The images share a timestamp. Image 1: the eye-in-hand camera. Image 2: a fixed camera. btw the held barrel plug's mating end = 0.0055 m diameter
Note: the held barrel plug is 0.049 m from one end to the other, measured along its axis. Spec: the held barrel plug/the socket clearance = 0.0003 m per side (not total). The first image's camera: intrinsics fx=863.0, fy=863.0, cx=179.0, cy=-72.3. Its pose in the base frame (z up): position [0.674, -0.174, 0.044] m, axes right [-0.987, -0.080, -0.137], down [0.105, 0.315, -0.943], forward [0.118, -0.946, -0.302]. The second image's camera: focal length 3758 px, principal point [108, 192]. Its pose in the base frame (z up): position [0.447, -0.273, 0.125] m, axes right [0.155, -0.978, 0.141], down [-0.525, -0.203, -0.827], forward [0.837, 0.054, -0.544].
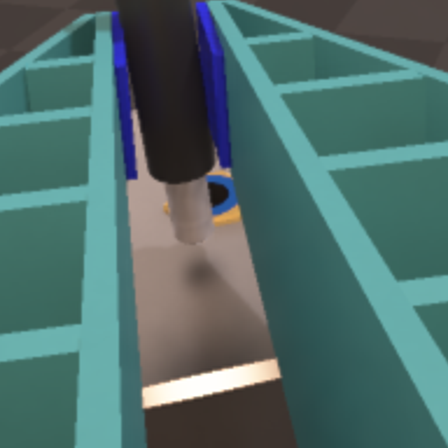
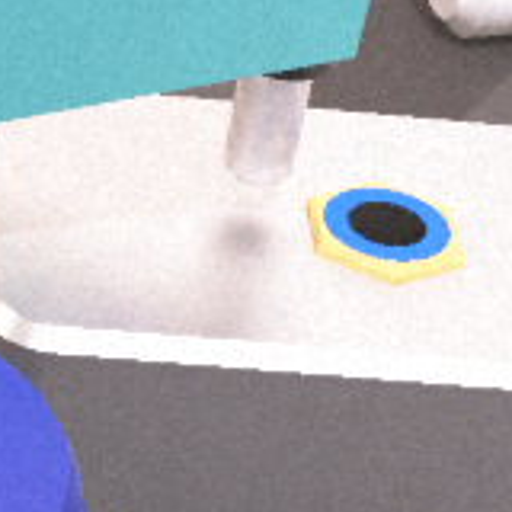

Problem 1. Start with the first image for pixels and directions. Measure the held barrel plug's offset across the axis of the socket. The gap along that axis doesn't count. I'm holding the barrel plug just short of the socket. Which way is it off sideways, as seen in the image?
Left.
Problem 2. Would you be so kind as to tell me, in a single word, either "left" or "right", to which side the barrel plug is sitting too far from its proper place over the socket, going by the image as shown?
left
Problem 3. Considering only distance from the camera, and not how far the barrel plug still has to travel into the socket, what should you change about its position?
Move it farther from the camera
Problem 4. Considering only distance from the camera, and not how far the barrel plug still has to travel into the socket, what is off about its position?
It is too close to the camera
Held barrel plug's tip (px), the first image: [194, 235]
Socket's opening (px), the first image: [207, 195]
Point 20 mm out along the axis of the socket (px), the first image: [189, 70]
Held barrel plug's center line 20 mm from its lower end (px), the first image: [170, 100]
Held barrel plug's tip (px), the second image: [256, 173]
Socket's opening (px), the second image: [386, 224]
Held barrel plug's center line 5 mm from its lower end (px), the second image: [267, 117]
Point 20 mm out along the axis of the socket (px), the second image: [436, 0]
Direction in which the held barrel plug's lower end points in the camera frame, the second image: [-0.14, 0.84, 0.53]
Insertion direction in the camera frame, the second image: [-0.14, 0.83, 0.54]
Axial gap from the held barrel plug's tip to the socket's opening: 1.5 mm
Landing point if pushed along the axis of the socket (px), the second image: [253, 189]
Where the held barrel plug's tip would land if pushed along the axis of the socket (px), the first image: [196, 244]
